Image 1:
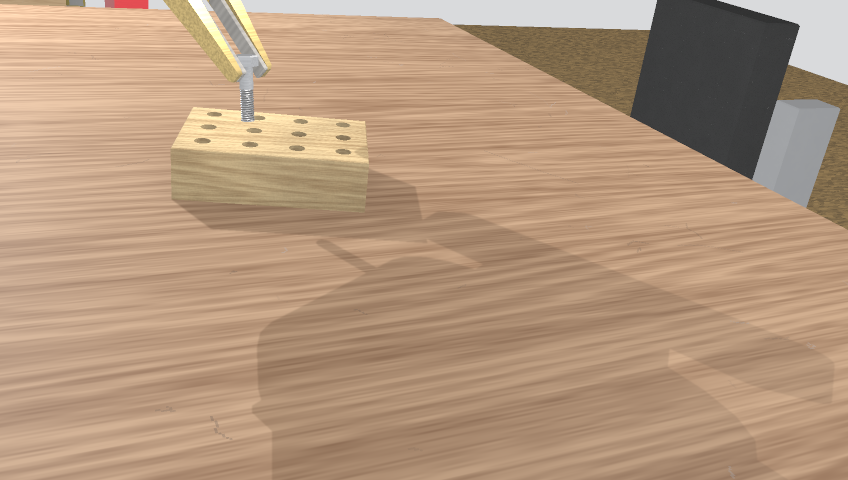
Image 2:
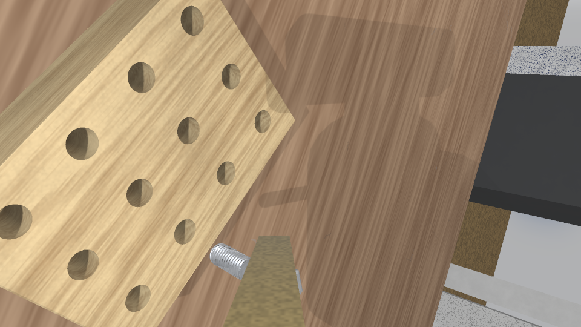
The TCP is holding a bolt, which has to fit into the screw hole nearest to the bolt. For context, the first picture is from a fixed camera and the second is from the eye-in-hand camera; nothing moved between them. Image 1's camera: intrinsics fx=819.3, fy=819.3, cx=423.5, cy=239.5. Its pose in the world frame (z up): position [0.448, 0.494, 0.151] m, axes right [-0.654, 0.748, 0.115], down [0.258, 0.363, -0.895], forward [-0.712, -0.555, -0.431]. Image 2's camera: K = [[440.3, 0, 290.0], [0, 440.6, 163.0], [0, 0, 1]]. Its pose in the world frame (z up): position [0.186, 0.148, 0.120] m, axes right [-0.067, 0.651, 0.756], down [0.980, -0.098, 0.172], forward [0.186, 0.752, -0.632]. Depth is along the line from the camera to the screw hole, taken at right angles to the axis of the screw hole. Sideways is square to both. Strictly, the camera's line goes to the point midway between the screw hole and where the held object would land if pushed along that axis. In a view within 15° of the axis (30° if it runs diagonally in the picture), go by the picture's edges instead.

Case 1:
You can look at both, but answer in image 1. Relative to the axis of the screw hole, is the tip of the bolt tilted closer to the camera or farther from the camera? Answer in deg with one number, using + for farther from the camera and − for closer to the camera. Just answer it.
-8.1

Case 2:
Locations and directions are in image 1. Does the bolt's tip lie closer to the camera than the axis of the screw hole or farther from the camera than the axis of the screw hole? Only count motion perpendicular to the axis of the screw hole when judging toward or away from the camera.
Closer

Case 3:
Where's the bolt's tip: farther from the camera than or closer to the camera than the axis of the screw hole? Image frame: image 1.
Closer

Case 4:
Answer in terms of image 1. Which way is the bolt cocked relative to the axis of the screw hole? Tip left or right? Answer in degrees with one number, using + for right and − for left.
3.6

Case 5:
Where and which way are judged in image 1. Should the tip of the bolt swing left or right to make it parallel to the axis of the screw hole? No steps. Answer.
Left

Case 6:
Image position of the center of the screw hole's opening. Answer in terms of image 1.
(250, 144)

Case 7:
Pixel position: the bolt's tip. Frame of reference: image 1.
(247, 120)

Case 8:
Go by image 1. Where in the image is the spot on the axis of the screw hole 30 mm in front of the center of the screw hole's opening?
(251, 78)

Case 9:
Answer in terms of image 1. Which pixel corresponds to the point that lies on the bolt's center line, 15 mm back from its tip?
(246, 85)

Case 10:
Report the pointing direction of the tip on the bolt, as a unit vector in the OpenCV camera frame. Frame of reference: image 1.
[-0.03, 0.95, 0.32]

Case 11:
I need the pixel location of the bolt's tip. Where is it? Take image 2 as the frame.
(218, 253)

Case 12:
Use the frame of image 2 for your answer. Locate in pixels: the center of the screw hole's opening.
(185, 231)

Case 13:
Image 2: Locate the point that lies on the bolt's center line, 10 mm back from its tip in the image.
(240, 265)

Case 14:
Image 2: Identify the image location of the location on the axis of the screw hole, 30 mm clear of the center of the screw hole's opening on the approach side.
(262, 266)

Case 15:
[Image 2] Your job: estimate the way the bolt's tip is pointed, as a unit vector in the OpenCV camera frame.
[-0.65, -0.15, 0.74]

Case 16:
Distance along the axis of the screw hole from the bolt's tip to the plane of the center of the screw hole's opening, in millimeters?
12 mm

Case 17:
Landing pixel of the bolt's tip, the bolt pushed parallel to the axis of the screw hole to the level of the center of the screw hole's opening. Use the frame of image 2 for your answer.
(190, 240)

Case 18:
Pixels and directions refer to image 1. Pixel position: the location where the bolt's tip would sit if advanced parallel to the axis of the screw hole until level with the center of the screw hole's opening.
(247, 147)
